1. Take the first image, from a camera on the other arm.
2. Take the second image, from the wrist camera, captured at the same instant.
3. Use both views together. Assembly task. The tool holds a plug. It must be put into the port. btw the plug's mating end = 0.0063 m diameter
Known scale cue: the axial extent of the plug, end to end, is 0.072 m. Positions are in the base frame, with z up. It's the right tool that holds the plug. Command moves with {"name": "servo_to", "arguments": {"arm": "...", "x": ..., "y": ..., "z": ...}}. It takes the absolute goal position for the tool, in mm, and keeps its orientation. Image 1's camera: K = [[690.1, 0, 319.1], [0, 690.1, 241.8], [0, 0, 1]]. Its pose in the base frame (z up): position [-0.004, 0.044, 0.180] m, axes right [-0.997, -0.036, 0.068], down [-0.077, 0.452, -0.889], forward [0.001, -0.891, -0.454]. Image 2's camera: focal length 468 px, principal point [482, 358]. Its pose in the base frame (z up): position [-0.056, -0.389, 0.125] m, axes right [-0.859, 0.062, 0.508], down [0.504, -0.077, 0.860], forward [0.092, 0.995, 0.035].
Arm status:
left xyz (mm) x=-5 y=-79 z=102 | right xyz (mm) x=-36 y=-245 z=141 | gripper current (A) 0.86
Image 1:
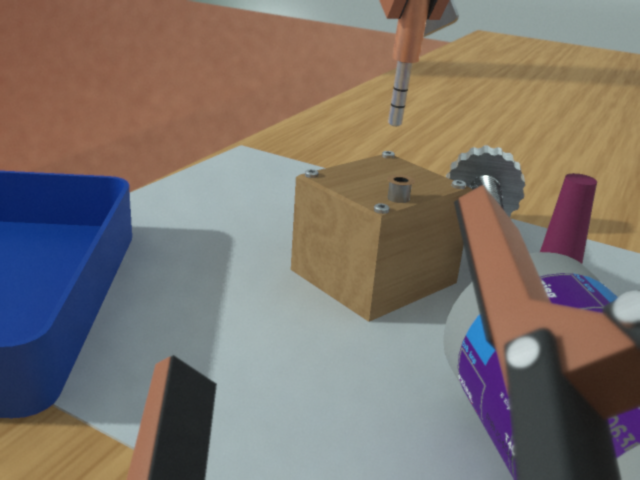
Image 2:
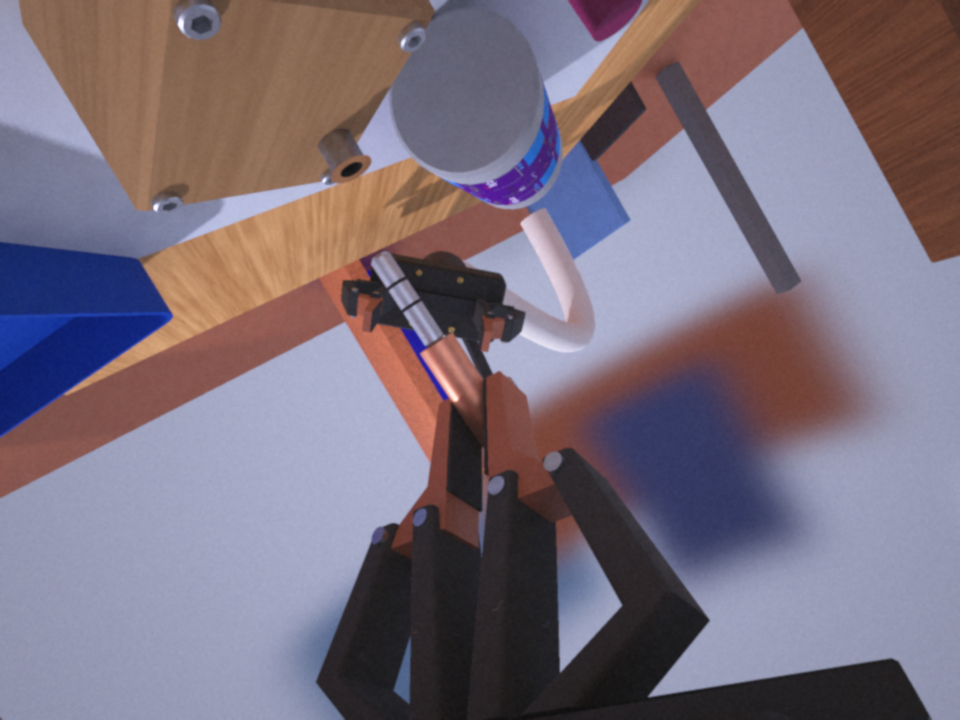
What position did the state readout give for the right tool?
x=-36 y=-245 z=141
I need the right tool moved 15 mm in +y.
{"name": "servo_to", "arguments": {"arm": "right", "x": -36, "y": -230, "z": 141}}
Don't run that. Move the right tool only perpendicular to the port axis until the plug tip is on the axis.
{"name": "servo_to", "arguments": {"arm": "right", "x": -42, "y": -244, "z": 141}}
